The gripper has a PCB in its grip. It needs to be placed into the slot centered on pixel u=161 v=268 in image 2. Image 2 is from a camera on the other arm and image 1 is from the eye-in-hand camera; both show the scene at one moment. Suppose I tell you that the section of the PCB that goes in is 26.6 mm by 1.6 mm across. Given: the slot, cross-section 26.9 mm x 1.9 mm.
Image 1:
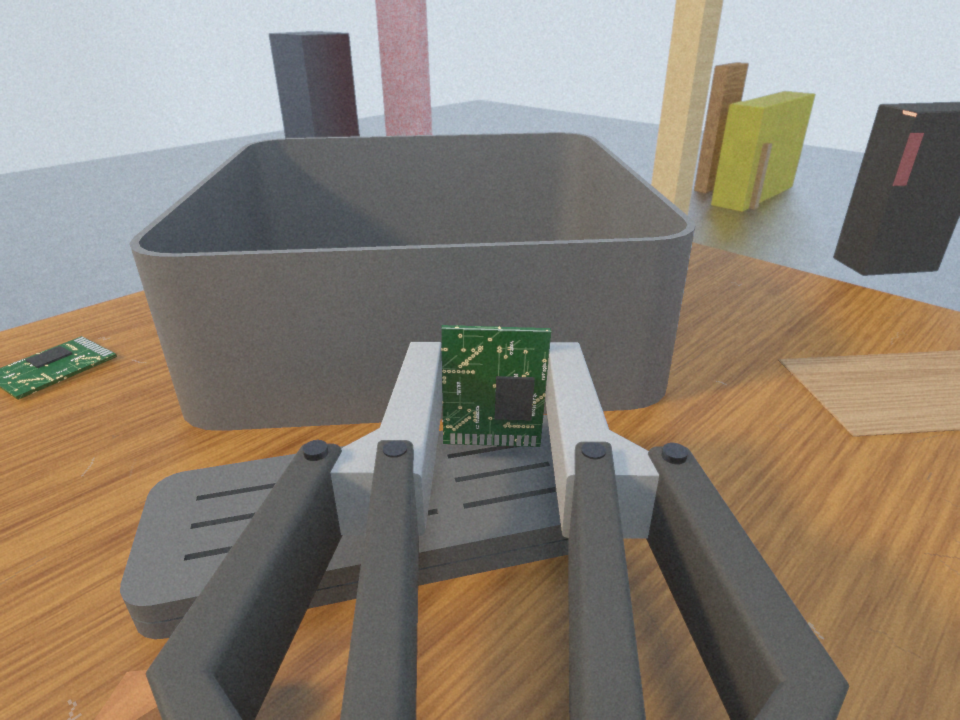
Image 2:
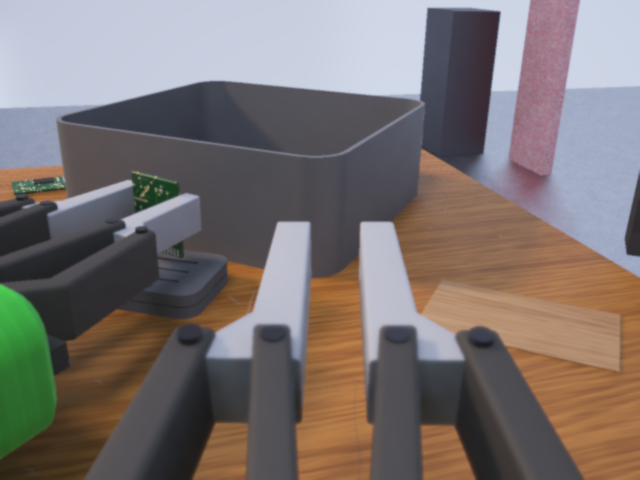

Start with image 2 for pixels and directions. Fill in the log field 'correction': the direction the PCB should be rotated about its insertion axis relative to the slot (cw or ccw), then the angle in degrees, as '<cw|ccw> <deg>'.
ccw 15

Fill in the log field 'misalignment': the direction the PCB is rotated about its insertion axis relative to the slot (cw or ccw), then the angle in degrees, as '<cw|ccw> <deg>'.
cw 15

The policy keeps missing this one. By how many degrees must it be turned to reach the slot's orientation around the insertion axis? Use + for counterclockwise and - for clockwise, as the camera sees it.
15°

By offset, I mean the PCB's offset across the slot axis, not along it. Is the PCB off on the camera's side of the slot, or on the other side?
the other side

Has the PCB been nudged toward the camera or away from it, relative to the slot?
Away from it

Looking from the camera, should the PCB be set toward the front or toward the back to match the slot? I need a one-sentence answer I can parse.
It should be set toward the front.

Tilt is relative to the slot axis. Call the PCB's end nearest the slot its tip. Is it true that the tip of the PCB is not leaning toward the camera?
Yes

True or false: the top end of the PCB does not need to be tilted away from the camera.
False
